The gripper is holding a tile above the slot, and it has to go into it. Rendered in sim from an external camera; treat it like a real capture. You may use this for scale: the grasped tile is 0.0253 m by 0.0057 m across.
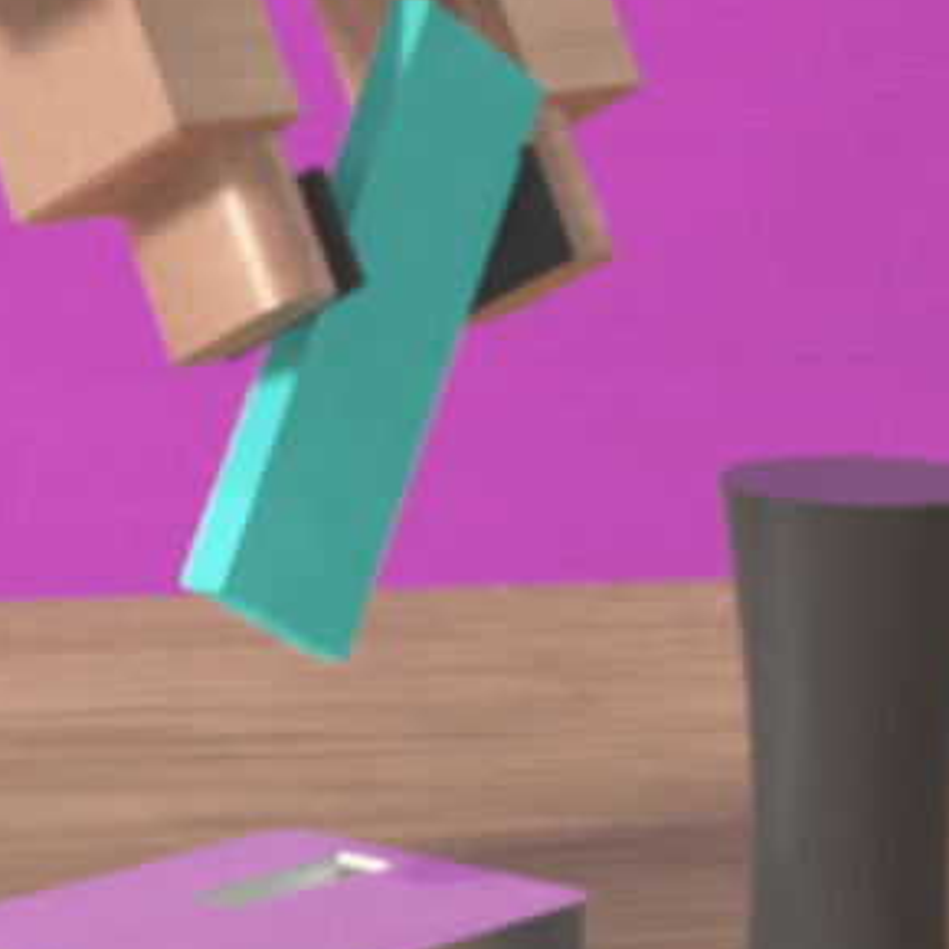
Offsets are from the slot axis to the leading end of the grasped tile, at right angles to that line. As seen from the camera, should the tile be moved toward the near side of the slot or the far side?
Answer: near
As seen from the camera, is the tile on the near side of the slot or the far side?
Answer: far
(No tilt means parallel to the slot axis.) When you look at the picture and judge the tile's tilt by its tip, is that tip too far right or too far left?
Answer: The tip is too far left.
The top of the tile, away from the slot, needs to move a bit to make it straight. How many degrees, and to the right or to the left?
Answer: 18.1° to the left
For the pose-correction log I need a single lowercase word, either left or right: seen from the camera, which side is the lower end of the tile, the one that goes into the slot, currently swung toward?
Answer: left
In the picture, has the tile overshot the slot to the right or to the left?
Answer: It has overshot to the left.
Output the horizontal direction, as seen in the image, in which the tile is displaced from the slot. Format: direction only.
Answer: left
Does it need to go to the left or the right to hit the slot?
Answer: right
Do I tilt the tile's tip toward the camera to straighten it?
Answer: No.
